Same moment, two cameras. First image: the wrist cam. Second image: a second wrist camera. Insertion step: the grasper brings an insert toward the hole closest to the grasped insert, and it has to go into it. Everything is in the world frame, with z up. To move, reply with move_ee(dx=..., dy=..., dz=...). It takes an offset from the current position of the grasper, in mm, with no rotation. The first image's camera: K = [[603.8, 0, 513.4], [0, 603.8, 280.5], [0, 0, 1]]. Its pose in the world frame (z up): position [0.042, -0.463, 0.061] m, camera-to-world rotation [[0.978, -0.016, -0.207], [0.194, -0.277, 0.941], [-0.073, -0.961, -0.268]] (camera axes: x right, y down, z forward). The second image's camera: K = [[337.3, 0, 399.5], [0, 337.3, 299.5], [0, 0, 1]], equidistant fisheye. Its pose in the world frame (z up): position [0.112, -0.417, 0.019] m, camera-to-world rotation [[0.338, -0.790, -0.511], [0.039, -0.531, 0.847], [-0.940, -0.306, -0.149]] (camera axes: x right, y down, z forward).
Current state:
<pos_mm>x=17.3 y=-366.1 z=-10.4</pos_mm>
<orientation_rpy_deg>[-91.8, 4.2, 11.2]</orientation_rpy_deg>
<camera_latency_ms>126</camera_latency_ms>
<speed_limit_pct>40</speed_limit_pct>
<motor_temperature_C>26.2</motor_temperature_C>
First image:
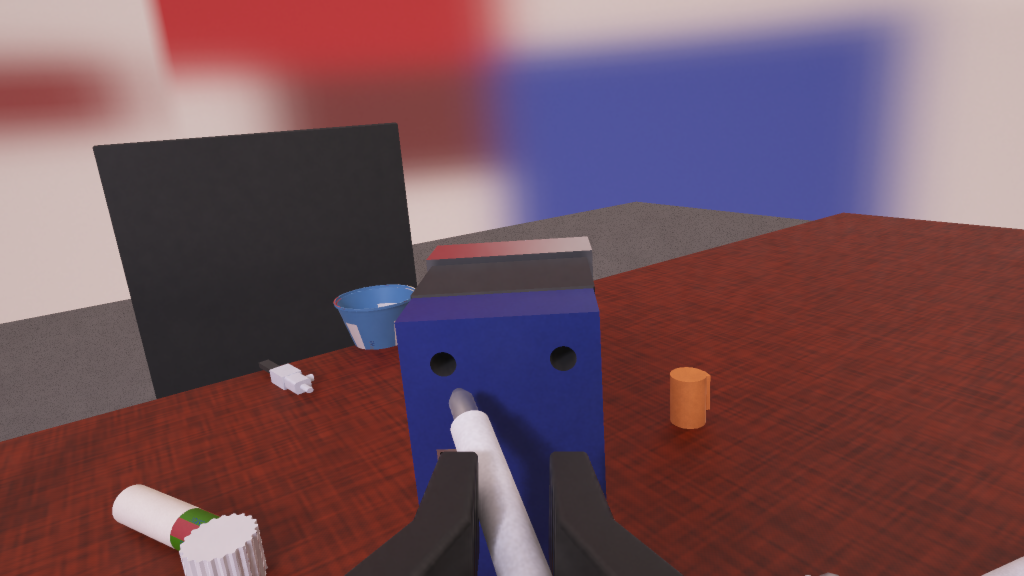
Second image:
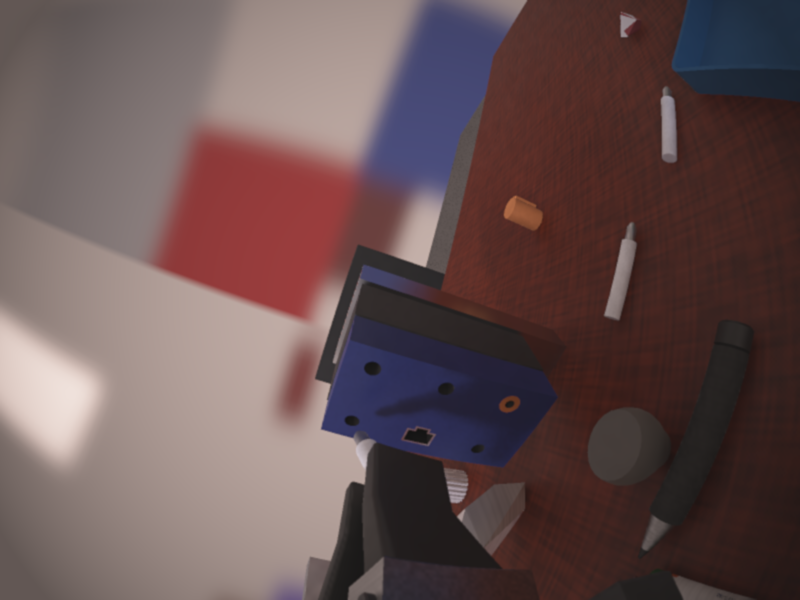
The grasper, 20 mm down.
move_ee(dx=0.0, dy=0.0, dz=-20.0)
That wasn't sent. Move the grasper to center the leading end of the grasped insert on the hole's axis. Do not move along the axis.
move_ee(dx=-5.0, dy=-0.7, dz=2.6)
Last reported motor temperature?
26.2 C
